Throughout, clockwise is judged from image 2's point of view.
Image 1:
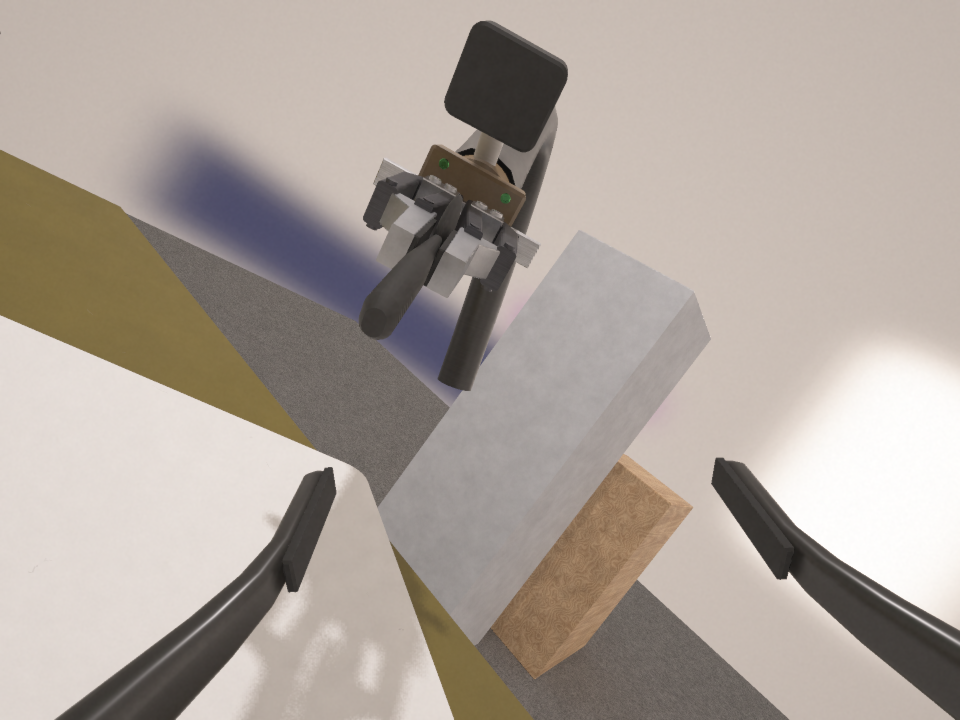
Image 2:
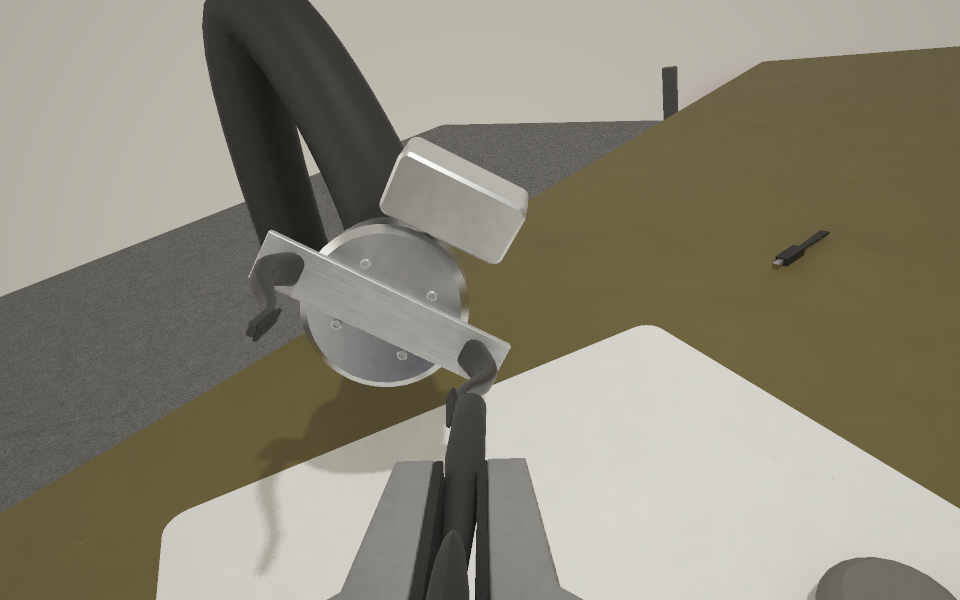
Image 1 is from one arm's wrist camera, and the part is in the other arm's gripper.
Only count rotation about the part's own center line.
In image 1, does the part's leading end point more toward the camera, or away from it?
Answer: Toward

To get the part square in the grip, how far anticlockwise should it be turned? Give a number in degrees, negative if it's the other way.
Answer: +5
